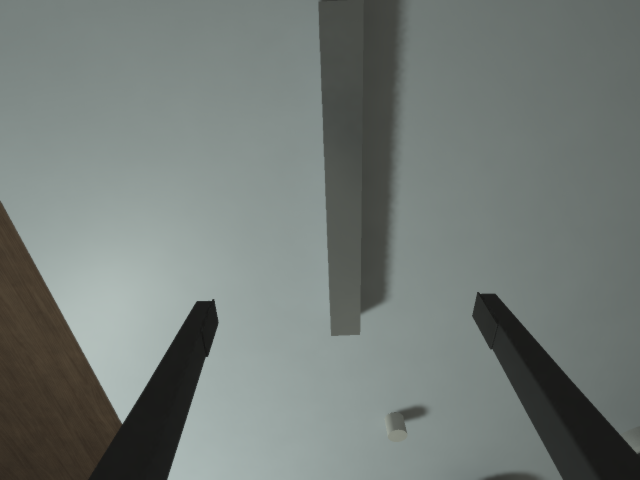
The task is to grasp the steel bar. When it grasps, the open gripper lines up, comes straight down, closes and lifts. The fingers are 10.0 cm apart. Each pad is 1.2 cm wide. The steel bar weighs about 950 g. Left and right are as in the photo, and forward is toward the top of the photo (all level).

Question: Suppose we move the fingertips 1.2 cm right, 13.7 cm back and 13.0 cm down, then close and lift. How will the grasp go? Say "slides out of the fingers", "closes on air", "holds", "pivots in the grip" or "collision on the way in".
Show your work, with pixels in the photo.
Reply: Open fingertips: [284, 338] and [401, 335]
Their height above the table: 1.0 cm
Way in: clear.
Between the pads: nothing. They close 0.7 cm to the side of it.
Answer: closes on air

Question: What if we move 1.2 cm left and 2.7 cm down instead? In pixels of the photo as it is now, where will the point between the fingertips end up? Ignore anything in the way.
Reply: [314, 269]

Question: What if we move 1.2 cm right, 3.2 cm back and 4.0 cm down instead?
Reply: [361, 307]
